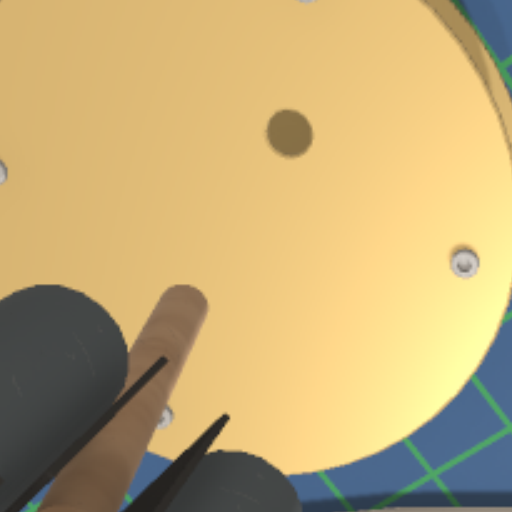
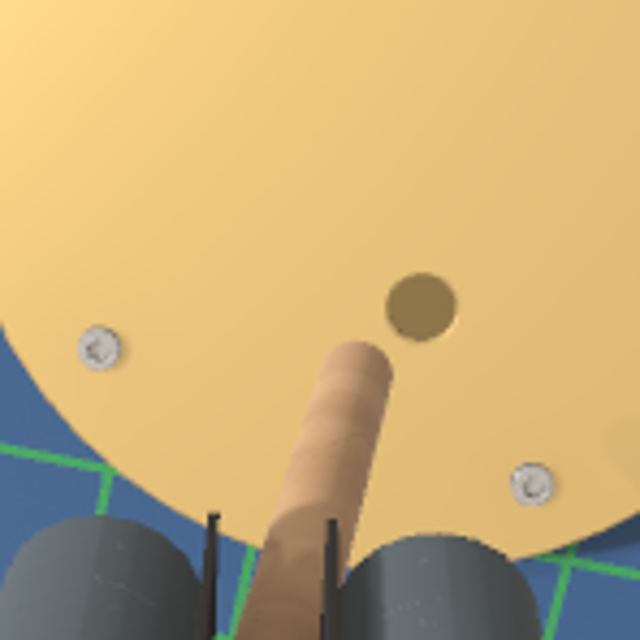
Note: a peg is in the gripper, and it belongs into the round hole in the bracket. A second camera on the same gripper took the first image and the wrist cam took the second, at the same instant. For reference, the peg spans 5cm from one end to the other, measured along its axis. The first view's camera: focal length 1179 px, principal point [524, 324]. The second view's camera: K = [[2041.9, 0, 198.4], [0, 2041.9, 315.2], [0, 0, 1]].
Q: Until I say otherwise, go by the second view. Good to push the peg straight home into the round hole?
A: No. Tilt the peg's back end 7.8 deg to the right and 7.8 deg toward the top of the picture, pivoting on its tip. Shift the peg 7.5 mm to the right and 7.2 mm toward the bottom of the picture. Then slide it straight in.
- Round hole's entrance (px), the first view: [288, 133]
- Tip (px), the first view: [183, 307]
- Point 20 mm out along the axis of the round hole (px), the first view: [244, 165]
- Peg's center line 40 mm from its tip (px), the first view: [97, 474]
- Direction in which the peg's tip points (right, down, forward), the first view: [-0.09, -0.35, 0.93]
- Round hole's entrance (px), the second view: [422, 309]
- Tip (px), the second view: [357, 373]
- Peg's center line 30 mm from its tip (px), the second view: [300, 574]
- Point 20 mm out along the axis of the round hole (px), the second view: [434, 369]
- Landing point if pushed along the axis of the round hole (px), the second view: [346, 236]
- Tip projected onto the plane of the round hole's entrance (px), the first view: [295, 202]
